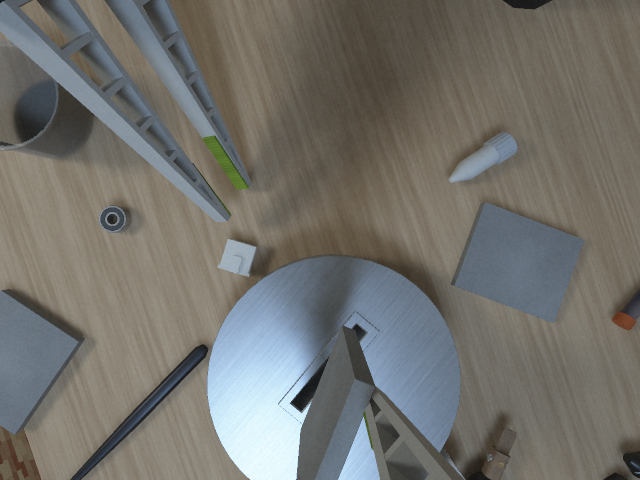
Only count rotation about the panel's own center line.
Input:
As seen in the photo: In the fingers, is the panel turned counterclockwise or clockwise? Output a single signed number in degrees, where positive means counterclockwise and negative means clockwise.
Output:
+19

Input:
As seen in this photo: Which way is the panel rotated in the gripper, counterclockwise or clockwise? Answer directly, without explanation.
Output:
counterclockwise

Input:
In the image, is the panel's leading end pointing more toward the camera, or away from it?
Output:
away

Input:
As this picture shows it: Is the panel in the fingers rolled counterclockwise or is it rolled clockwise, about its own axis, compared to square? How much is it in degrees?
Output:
counterclockwise, 19°
